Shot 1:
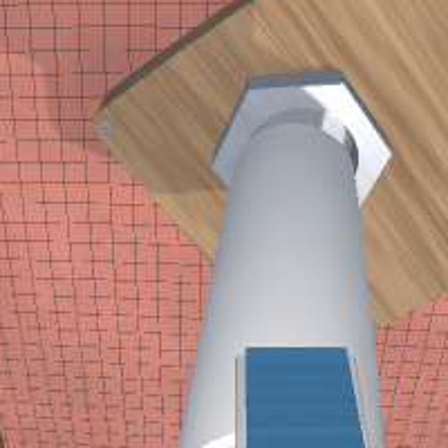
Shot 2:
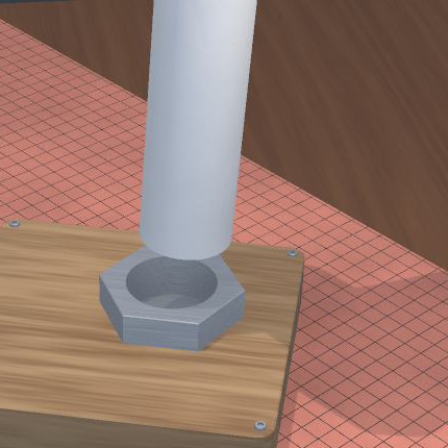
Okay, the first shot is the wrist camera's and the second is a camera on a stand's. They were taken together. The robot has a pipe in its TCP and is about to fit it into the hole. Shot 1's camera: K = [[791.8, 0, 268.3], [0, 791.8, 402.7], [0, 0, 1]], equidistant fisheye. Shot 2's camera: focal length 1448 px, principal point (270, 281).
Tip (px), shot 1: (294, 180)
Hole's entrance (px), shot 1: (302, 160)
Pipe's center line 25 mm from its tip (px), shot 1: (292, 217)
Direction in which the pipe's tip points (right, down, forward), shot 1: [0.04, -0.64, 0.77]
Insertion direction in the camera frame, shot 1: [0.00, -0.67, 0.74]
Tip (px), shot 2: (185, 234)
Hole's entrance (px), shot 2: (171, 281)
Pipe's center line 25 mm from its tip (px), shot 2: (190, 178)
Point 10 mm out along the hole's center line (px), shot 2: (172, 261)
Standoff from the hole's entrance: 23.1 mm
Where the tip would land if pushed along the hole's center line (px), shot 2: (184, 282)
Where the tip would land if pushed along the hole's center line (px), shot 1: (292, 148)
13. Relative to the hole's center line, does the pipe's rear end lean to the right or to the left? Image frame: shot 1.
Left
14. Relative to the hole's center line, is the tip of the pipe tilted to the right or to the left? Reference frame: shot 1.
Right
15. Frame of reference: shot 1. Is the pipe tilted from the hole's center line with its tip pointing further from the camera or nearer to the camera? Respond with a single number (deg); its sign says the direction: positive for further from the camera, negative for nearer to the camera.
2
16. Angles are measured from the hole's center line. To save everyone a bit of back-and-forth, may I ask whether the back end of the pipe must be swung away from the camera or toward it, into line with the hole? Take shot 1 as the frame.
Away
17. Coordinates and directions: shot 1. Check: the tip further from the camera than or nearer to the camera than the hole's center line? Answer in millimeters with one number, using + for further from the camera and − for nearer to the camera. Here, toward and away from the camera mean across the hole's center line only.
-4.2
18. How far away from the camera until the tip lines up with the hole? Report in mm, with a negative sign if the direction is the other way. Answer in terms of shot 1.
4.2
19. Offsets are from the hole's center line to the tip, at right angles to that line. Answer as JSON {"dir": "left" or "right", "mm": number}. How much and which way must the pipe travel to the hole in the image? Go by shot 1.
{"dir": "right", "mm": 2.9}
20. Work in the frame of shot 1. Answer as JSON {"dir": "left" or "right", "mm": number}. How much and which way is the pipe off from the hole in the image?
{"dir": "left", "mm": 2.9}
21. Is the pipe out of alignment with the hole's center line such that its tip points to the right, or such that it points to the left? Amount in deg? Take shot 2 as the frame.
3° left
